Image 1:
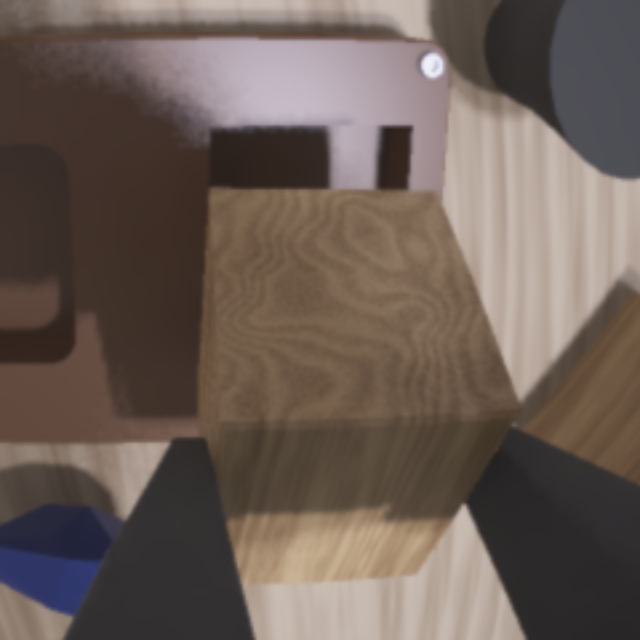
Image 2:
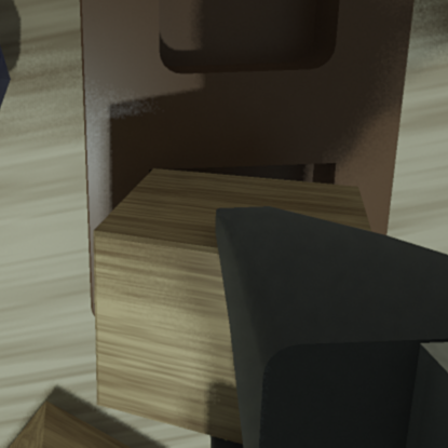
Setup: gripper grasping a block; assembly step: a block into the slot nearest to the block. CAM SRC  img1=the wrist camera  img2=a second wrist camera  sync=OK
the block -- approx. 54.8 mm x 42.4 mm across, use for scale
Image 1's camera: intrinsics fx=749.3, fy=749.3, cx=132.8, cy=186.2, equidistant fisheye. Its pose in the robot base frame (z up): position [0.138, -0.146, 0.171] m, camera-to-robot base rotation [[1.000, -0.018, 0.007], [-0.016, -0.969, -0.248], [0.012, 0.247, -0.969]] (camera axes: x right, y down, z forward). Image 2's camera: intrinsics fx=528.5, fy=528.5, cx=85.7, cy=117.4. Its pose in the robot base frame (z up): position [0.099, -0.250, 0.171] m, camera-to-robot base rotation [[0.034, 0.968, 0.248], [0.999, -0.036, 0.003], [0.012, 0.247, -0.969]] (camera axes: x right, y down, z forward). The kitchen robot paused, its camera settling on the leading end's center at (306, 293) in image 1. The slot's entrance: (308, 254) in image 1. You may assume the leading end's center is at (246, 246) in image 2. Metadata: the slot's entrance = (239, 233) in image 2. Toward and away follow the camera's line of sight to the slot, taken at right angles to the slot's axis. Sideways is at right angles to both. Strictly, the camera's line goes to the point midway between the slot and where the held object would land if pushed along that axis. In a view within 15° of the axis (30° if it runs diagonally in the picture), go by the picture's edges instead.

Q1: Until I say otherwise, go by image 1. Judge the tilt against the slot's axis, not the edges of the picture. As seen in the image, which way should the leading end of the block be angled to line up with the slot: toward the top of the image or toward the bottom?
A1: bottom
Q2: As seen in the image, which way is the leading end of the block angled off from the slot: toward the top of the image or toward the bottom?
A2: top
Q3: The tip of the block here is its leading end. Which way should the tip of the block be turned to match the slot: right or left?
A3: Left
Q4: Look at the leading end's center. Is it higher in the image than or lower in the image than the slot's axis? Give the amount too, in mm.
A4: 2.9 mm lower
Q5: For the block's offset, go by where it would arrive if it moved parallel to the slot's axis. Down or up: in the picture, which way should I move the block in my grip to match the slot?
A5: up
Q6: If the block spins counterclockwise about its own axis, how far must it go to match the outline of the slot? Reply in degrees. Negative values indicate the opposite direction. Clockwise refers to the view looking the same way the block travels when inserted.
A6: 0
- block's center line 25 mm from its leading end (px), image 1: (322, 391)
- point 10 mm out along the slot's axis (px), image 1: (319, 269)
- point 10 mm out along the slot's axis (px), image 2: (249, 248)
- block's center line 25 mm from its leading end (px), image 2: (236, 287)
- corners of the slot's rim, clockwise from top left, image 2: (149, 169), (336, 162), (324, 293), (149, 299)
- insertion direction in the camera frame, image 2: [-0.01, -0.25, 0.97]
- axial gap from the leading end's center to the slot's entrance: 15.9 mm
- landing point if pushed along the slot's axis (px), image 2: (231, 222)
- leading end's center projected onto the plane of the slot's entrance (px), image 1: (290, 266)
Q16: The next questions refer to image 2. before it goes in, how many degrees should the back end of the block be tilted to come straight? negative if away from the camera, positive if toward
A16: -15°
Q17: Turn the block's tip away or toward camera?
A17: toward
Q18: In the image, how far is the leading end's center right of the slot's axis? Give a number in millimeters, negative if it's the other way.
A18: -0.4
